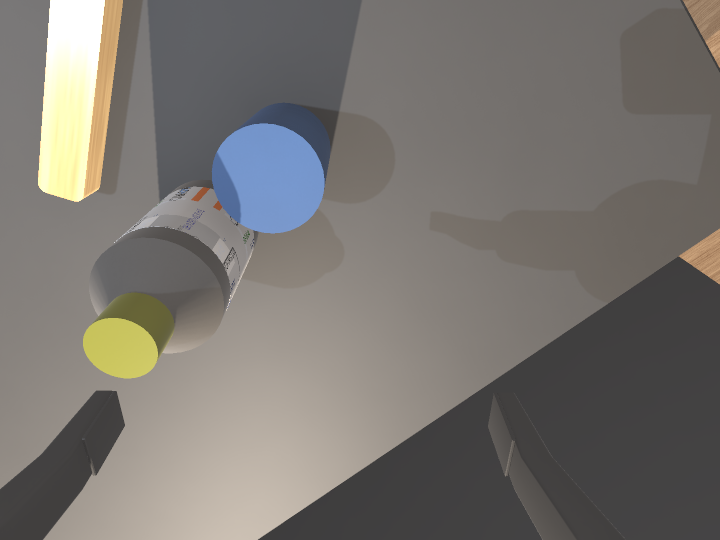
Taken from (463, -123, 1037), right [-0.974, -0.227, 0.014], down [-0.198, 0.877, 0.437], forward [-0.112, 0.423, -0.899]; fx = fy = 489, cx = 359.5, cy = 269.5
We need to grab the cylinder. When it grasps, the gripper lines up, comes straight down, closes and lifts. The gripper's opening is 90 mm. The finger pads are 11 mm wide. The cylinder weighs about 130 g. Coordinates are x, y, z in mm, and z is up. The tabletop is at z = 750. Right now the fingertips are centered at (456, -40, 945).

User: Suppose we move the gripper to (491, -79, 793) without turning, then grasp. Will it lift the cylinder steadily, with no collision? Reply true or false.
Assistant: false

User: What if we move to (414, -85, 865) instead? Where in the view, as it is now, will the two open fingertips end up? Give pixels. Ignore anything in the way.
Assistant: (336, 180) and (584, 183)

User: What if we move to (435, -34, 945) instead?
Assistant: (206, 440) and (560, 441)
